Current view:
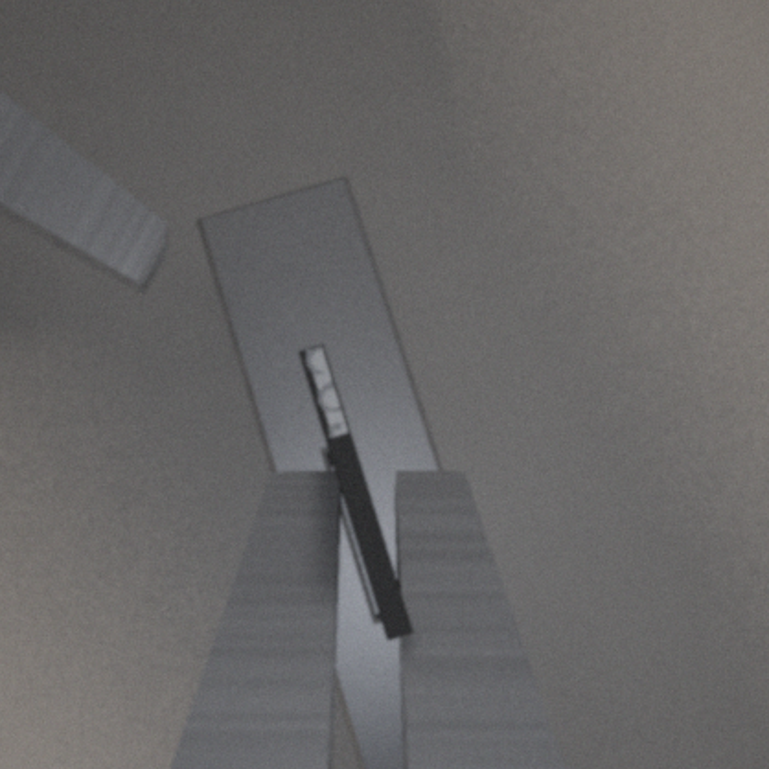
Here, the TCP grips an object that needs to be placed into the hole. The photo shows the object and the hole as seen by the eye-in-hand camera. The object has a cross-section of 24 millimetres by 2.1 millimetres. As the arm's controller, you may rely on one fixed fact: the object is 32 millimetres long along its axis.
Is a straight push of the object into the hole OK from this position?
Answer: Yes. It's lined up and straight, so push it straight in.
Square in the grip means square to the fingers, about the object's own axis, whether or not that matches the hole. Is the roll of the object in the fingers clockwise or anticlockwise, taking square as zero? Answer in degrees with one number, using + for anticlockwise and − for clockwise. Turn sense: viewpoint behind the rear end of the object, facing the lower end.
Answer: 17
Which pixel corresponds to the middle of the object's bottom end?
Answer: (360, 523)
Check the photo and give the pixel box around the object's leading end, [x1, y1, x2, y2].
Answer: [324, 431, 397, 619]
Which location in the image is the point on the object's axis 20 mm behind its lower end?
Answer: (357, 505)
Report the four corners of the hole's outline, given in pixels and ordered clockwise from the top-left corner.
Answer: (325, 452), (344, 446), (396, 612), (377, 618)
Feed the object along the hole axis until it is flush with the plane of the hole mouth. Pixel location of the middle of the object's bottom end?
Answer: (361, 531)
